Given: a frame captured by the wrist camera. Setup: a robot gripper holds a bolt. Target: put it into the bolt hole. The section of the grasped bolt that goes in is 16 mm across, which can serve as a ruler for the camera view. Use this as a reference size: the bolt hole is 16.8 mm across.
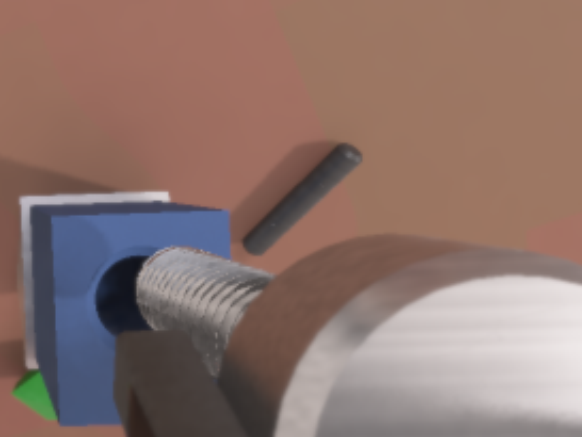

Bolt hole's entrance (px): (143, 302)
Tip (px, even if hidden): (180, 290)
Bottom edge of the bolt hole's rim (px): (143, 348)
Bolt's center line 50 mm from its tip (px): (375, 401)
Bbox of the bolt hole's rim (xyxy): [97, 256, 189, 348]
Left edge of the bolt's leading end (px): (137, 290)
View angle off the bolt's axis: 21 deg
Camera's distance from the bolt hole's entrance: 12.1 cm
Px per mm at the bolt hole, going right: 5.5
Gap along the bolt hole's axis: 8.1 mm
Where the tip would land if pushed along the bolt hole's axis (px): (165, 282)
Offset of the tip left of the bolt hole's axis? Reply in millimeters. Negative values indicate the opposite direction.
-4.0
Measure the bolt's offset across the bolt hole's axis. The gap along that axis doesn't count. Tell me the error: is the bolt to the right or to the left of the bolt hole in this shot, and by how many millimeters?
To the right, 4.0 millimeters
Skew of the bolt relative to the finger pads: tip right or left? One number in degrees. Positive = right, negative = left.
0
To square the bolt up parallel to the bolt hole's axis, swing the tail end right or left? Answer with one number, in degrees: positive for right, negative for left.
0
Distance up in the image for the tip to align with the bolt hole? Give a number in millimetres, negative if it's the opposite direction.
-3.7
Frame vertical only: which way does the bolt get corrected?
Toward the bottom
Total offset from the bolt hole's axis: 5.5 mm
